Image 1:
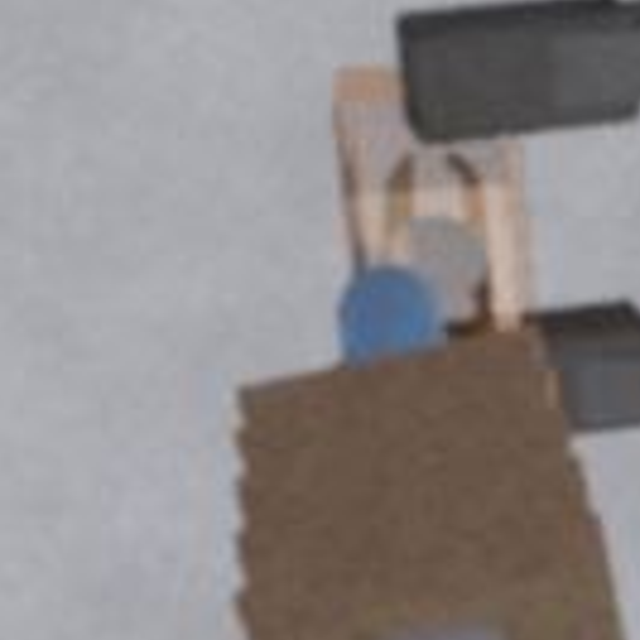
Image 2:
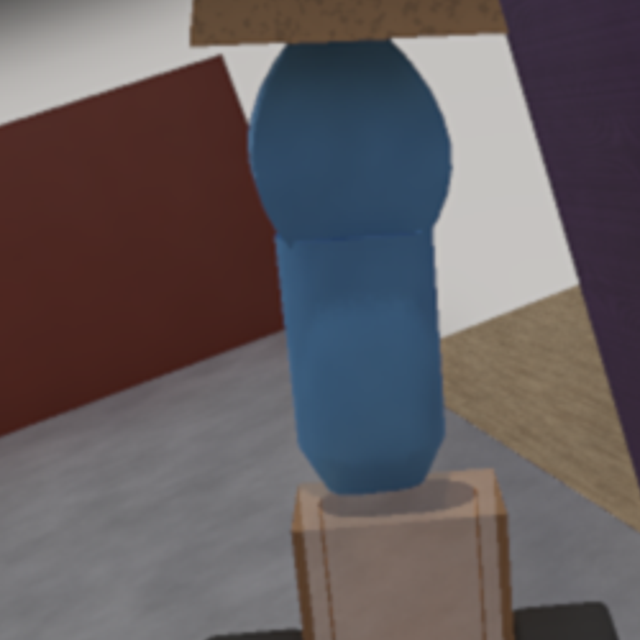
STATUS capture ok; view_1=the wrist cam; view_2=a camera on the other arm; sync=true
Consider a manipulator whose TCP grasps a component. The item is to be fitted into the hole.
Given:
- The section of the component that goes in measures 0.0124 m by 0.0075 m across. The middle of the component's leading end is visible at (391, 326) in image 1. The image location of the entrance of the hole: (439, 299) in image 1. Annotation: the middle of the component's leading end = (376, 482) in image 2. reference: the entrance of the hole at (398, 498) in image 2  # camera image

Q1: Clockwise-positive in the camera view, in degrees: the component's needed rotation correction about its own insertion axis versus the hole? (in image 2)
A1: 7°
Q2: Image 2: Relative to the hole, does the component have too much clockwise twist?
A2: No.
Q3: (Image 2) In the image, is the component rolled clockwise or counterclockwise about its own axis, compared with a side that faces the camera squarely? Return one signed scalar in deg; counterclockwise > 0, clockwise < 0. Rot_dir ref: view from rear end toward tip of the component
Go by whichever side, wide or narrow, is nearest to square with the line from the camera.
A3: 6
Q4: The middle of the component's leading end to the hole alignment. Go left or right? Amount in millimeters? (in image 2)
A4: right, 1.7 mm
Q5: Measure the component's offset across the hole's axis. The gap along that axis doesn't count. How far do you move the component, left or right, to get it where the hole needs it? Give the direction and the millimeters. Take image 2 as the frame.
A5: 1.7 mm right
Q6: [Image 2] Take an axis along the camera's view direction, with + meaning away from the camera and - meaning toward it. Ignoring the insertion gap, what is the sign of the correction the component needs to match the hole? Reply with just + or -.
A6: -
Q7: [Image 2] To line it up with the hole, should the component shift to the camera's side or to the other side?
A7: the camera's side
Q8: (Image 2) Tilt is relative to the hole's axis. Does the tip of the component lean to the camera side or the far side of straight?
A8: It leans to the far side, by 4°.
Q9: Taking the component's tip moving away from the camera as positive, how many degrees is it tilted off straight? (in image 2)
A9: 4°
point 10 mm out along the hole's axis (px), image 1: (440, 345)
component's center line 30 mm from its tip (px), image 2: (345, 116)
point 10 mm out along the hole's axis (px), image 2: (388, 380)
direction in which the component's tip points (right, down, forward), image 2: [0.03, 0.92, 0.40]
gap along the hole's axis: 0.3 mm
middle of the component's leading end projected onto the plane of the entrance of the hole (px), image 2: (376, 485)
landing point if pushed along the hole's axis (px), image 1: (392, 325)
